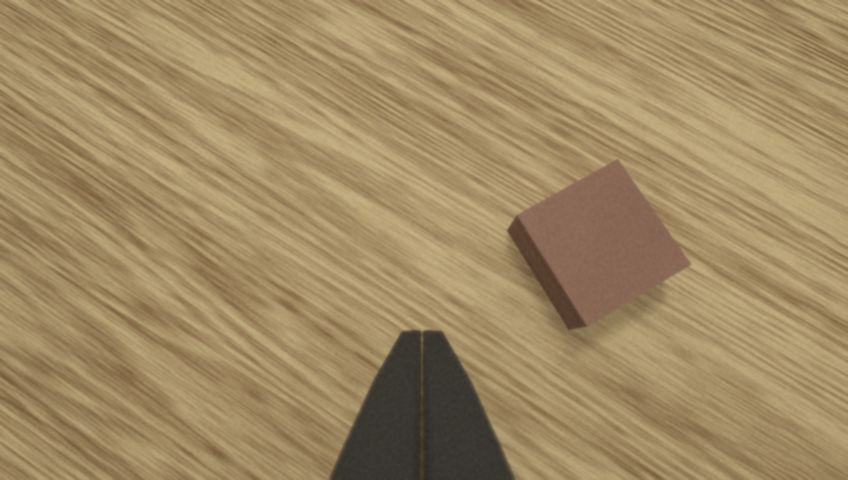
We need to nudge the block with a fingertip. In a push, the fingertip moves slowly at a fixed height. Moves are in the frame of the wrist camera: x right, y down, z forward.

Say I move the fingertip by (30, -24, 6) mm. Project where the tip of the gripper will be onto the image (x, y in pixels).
(544, 241)

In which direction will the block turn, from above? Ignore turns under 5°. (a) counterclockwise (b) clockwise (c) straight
b

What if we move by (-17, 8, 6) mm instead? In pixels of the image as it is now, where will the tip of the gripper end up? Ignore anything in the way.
(353, 371)
